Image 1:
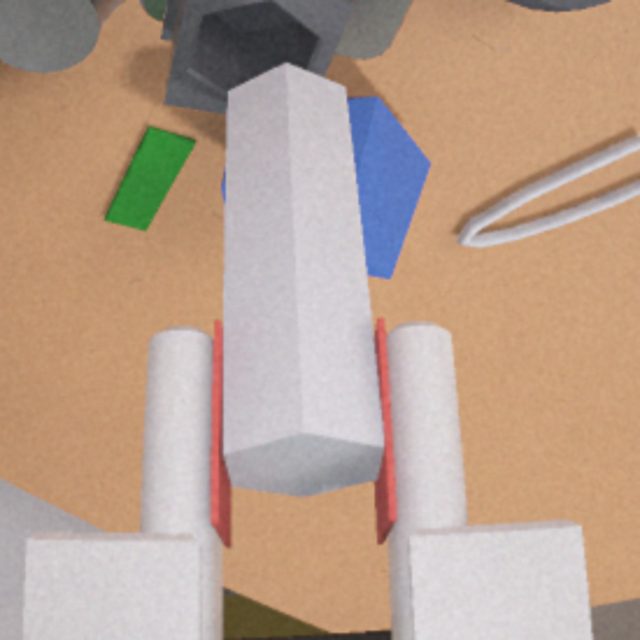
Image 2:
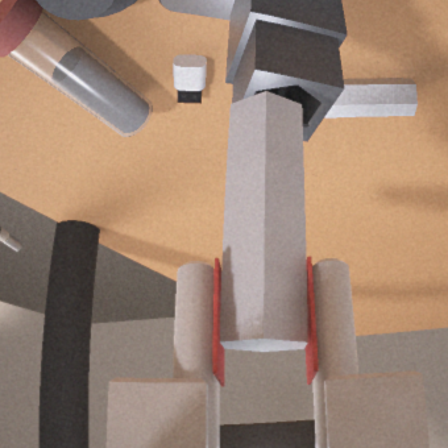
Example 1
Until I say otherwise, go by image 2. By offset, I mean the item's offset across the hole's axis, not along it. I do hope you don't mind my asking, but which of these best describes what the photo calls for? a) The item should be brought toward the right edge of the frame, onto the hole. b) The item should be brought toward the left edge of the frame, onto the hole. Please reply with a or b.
a
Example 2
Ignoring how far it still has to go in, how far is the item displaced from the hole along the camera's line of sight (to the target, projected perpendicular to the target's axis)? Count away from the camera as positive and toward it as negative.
-6 mm
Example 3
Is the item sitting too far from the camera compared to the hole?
No
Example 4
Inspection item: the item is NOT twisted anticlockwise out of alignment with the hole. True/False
False
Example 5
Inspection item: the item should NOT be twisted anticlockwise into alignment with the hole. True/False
True
